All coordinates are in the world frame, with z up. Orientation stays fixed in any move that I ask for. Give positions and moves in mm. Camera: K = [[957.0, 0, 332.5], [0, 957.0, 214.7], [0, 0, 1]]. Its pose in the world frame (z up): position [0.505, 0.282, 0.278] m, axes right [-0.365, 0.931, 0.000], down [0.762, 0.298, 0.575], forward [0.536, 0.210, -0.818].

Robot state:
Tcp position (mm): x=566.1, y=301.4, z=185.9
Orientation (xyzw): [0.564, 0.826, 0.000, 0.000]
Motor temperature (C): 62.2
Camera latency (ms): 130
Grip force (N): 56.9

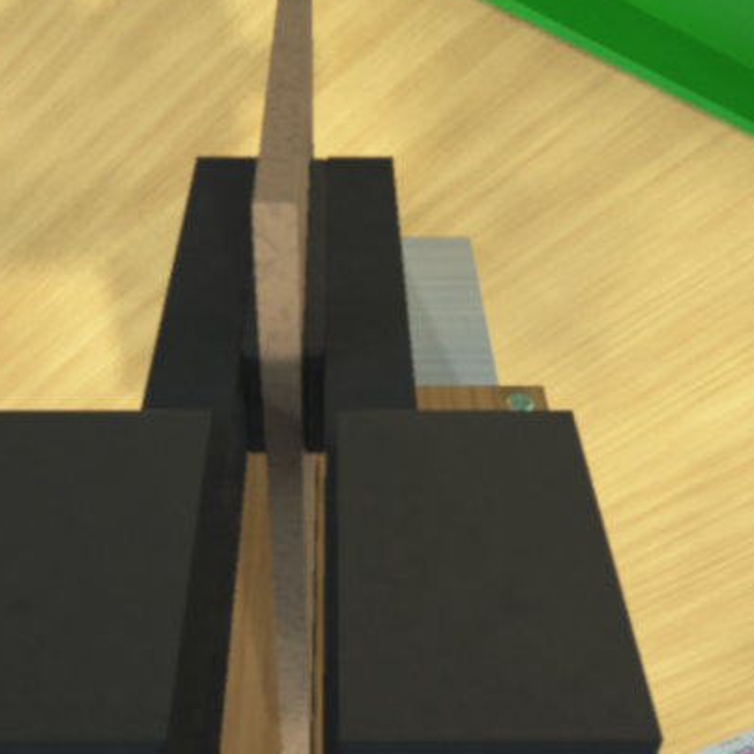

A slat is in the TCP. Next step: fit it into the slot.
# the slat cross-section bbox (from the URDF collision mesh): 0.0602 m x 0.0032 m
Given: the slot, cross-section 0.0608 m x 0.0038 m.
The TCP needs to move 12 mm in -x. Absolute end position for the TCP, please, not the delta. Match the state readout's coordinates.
x=554.1, y=301.4, z=185.9
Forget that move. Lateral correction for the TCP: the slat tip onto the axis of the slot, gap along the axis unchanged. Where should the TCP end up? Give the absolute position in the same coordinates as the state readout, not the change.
x=566.1, y=301.4, z=186.0
